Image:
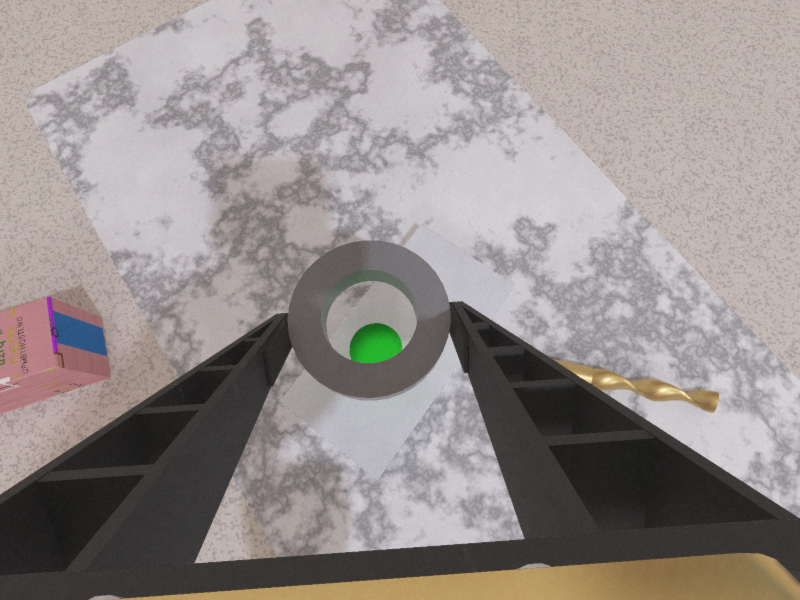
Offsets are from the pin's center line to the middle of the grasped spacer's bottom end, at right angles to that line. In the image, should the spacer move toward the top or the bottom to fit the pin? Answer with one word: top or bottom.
bottom
